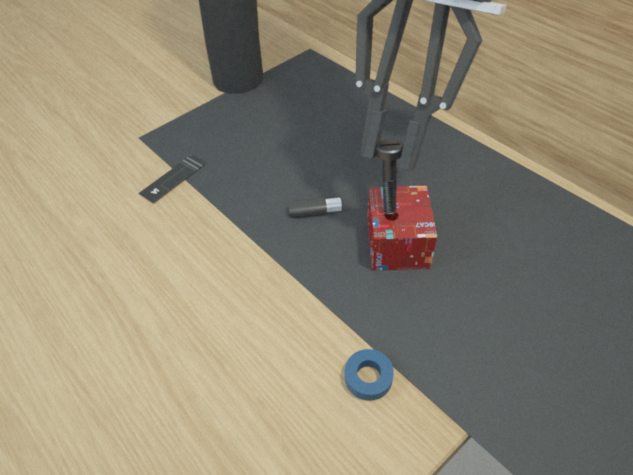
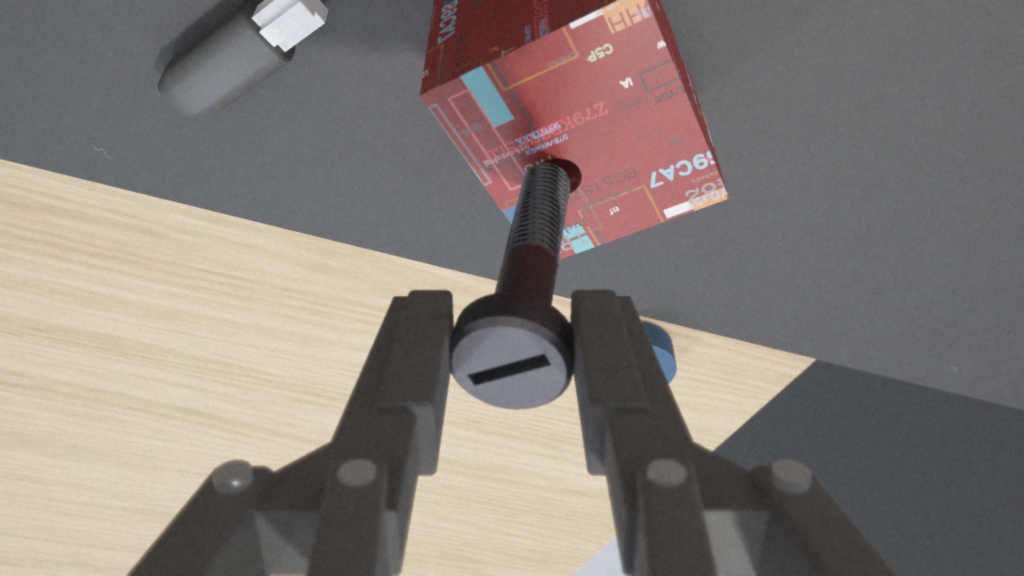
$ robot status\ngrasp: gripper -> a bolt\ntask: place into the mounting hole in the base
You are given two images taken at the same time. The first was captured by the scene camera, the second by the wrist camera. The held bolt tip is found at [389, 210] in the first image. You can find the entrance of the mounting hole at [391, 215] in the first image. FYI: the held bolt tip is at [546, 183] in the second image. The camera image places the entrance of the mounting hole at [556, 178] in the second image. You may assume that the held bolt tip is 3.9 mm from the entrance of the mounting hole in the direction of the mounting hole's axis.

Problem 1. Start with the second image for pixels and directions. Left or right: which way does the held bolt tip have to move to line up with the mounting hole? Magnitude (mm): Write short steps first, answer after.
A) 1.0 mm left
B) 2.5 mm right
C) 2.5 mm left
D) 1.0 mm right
Tip at [546, 183], mounting hole at [556, 178]
Gap along the axis ≈ 3.9 mm
Pushed straight in, it lands at [546, 173]
Its miss has a component of 10.3 px left
Scale that way ≈ 4.04 px/mm
Offset = 10.3 / 4.04 = 2.5 mm
Answer: B
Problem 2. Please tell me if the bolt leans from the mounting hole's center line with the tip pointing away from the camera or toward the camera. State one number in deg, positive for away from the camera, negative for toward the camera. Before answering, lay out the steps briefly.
Tip at [546, 183]
50 mm back along its center line: [519, 315]
If it were straight, that would be at [554, 345]
The difference has a component of 26.9 px toward the camera
At about 3.25 px/mm, that's 26.9 / 3.25 = 8.3 mm
Its rear end leans asin(8.3 / 50) = 10° that way, so its tip points away from the camera
Answer: 10
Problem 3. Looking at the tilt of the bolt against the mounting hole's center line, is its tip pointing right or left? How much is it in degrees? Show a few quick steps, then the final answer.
Tip at [546, 183]
50 mm back along its center line: [519, 315]
If it were straight, that would be at [554, 345]
The difference has a component of 32.2 px left
At about 5.12 px/mm, that's 32.2 / 5.12 = 6.3 mm
Its rear end leans asin(6.3 / 50) = 7° that way, so its tip points right
Answer: Right, 7°
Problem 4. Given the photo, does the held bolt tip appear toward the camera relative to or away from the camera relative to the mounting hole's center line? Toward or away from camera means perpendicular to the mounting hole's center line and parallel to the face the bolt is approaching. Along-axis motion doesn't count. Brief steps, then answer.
The second image: tip at [546, 183], mounting hole at [556, 178]
The first image: tip at [389, 210], mounting hole at [391, 215]
Let g be the gap along the axis, d the offset away from the second image's camera, and s the offset to the right in the second image
s ≈ -2.6 mm
In the second image it looks 1.0 mm out along the axis: 0.63 g + 0.77 d + 0.01 s = 1.0
In the first image it looks 4.3 mm out along the axis: 0.68 g - 0.72 d - 0.16 s = 4.3
Solving: g = 3.8 mm, d = -1.8 mm
Answer: Toward
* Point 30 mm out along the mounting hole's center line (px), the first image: [394, 191]
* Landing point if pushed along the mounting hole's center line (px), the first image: [389, 213]
